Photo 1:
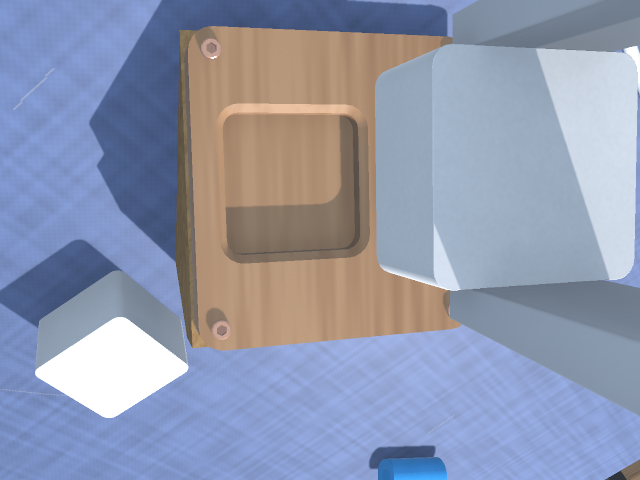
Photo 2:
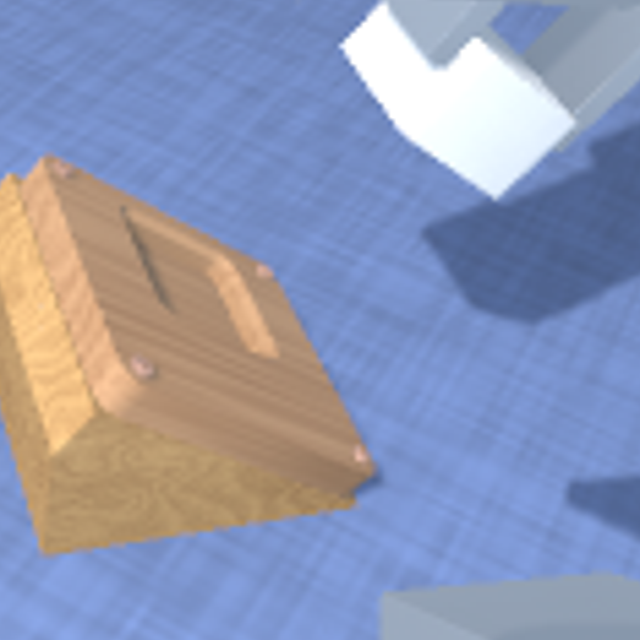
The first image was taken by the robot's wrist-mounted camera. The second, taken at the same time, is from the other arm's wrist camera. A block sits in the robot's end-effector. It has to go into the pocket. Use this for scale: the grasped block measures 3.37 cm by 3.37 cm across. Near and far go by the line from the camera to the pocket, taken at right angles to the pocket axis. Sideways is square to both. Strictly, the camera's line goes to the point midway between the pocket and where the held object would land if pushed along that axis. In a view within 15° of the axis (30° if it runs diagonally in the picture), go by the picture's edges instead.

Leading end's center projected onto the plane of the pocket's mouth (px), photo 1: (347,177)
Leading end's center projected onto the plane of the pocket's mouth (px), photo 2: (221,323)
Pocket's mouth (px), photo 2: (199,282)
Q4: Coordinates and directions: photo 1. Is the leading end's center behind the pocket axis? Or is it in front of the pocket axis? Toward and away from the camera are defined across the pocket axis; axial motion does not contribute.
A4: Behind
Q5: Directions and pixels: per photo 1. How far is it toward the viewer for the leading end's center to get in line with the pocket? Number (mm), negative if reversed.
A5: 14
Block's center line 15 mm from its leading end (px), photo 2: (474,67)
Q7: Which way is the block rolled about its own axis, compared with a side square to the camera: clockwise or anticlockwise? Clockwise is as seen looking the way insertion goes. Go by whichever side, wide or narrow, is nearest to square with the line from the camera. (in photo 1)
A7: Clockwise
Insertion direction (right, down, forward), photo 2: [-0.63, 0.63, 0.46]
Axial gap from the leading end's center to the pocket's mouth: 62 mm
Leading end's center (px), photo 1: (466,171)
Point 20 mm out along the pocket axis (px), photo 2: (256,222)
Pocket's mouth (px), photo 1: (295,183)
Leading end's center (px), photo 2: (419,122)
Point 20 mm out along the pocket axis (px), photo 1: (318,182)
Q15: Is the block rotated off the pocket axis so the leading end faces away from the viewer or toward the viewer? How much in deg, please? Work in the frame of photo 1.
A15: 0°
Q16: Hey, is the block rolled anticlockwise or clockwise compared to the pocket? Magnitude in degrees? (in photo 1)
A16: 0°
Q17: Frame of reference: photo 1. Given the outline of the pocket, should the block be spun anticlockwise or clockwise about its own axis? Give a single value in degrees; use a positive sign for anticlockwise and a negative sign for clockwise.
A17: 0
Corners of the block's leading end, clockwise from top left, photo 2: (337,41), (433,111), (501,203), (403,135)
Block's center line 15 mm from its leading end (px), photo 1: (516,169)
